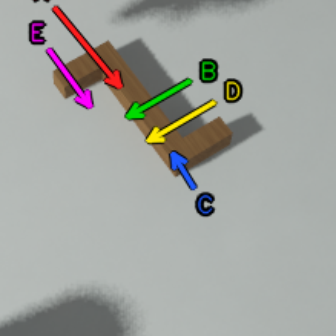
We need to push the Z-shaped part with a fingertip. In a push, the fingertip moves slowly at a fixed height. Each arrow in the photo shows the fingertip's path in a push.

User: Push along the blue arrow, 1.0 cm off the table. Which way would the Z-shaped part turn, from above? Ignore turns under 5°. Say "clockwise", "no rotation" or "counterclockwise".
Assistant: no rotation
